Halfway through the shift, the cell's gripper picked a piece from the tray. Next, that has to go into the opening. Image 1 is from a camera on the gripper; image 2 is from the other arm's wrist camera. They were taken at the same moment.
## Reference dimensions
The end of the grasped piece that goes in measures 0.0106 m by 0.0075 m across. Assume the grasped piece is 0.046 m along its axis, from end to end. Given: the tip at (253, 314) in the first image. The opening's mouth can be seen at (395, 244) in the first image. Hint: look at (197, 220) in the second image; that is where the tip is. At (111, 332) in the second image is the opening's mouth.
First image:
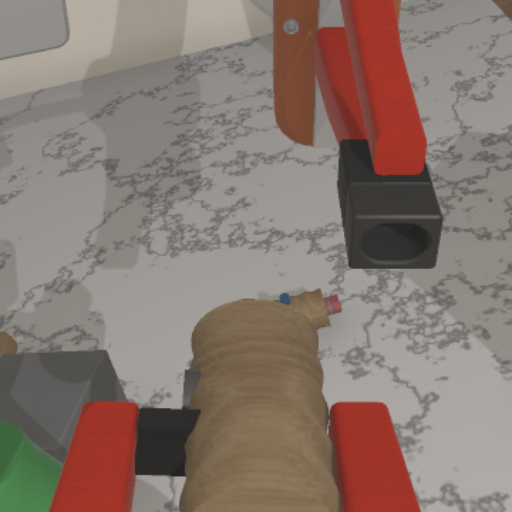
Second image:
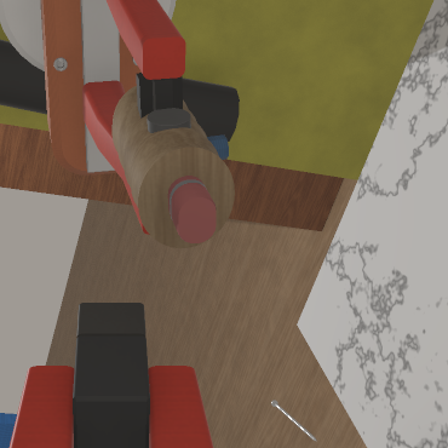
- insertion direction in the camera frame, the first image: [0.02, -0.54, 0.84]
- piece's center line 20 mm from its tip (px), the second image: (172, 171)
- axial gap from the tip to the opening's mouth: 1.8 mm
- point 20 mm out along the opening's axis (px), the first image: (414, 331)
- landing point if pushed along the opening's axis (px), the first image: (253, 307)
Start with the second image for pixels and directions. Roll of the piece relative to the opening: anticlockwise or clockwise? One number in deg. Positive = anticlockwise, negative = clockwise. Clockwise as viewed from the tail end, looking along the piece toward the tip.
-3.7
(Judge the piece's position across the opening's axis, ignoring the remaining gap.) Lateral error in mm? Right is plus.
18.4 mm
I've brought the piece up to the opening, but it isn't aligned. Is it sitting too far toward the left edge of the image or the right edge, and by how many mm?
The right edge, 18.4 mm
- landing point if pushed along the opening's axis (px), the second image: (198, 226)
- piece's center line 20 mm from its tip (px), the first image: (256, 393)
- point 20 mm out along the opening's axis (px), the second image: (111, 270)
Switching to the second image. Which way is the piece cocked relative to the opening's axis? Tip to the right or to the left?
right
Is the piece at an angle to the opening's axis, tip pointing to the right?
yes
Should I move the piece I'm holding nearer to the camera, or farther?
I should move it farther.
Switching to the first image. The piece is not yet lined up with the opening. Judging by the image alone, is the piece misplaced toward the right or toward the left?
Toward the left
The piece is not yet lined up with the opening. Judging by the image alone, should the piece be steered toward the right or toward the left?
Toward the right
